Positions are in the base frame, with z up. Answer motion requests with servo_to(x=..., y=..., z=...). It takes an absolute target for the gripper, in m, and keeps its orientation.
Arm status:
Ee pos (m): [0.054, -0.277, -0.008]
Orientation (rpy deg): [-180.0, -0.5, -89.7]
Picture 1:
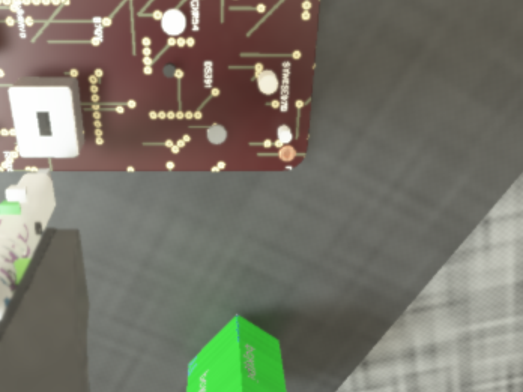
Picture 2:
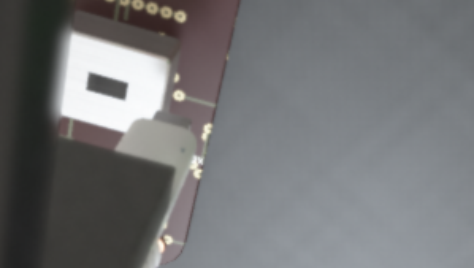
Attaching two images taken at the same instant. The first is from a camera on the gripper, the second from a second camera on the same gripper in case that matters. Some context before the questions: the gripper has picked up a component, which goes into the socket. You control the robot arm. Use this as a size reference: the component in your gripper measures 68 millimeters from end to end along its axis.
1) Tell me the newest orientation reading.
[-180.0, -0.5, -89.7]

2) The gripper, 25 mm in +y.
servo_to(x=0.054, y=-0.252, z=-0.008)
